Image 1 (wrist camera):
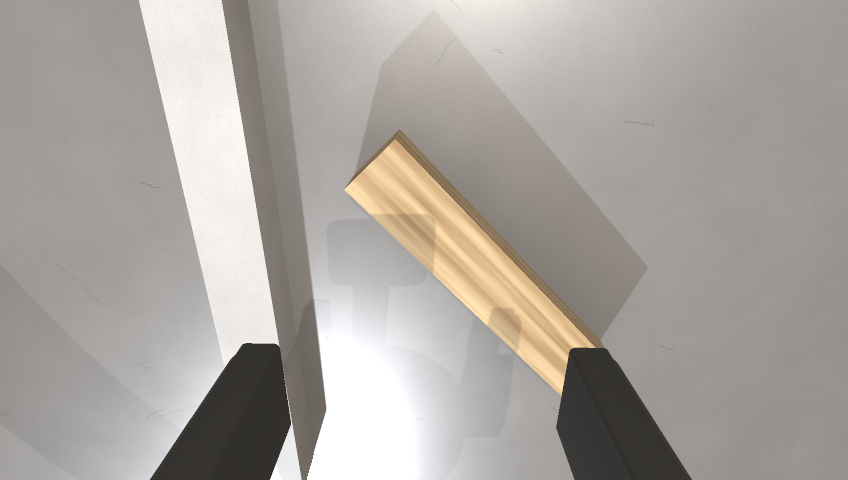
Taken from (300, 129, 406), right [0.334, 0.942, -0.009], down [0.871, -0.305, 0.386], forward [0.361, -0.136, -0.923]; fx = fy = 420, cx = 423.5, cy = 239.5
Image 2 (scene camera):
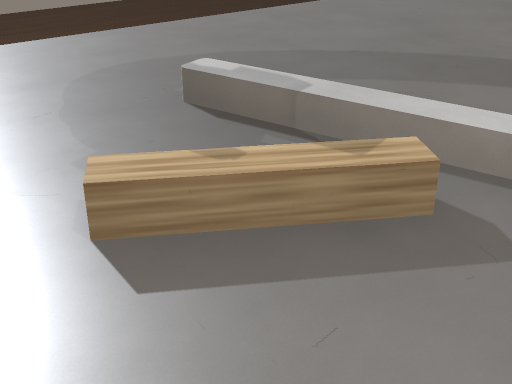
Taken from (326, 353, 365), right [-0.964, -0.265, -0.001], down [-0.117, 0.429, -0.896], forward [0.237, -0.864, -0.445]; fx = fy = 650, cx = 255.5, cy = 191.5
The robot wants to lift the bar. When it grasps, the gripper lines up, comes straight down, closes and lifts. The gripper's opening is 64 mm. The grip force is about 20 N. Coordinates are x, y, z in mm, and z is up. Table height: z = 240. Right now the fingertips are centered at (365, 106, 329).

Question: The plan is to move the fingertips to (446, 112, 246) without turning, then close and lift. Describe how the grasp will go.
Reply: A finger hits the bar on the way in.

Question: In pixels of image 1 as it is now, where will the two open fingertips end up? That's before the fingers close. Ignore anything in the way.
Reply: (427, 385) and (560, 387)
